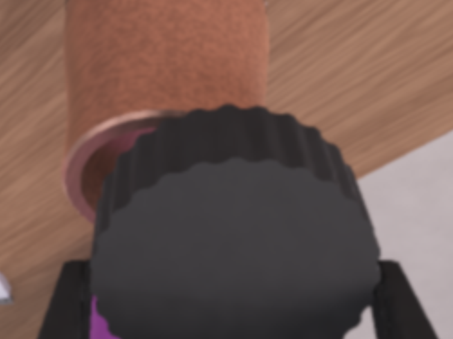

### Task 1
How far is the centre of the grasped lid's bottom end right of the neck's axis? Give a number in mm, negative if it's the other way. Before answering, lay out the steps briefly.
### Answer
Leading end at (227, 222), neck at (165, 186)
Gap along the axis ≈ 14.1 mm
Pushed straight on, it lands at (224, 162)
Its miss has a component of 59.0 px right
Scale that way ≈ 5.15 px/mm
Offset = 59.0 / 5.15 = 11.5 mm
Final answer: 11.5

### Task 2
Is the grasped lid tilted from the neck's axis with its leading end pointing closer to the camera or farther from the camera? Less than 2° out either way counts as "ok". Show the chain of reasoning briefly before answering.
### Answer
If it were straight, the grasped lid would be seen about 53° from end-on
It's seen about 36° from end-on
Its rear end leans 53 - 36 = 17° closer to the camera, so its leading end points farther from the camera
Final answer: farther

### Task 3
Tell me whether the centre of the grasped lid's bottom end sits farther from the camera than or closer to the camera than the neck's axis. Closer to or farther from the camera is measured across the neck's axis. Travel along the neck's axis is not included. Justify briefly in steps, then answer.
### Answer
Leading end at (227, 222), neck at (165, 186)
Gap along the axis ≈ 14.1 mm
Pushed straight on, it lands at (224, 162)
Its miss has a component of 22.2 px closer to the camera
Scale that way ≈ 3.32 px/mm
Offset = 22.2 / 3.32 = 6.7 mm
Final answer: closer

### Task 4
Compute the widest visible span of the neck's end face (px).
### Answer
200

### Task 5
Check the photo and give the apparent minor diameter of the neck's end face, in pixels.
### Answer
128

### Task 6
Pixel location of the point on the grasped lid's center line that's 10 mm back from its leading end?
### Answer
(231, 256)

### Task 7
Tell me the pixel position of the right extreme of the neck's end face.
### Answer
(266, 183)

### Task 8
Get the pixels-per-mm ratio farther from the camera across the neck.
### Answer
3.2

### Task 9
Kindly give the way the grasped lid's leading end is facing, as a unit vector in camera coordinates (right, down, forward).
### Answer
[0.00, -0.60, 0.80]

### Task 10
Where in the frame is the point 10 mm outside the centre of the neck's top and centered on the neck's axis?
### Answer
(165, 227)

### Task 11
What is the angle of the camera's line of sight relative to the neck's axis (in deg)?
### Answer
51

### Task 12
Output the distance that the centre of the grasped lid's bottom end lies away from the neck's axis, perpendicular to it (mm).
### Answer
13.3
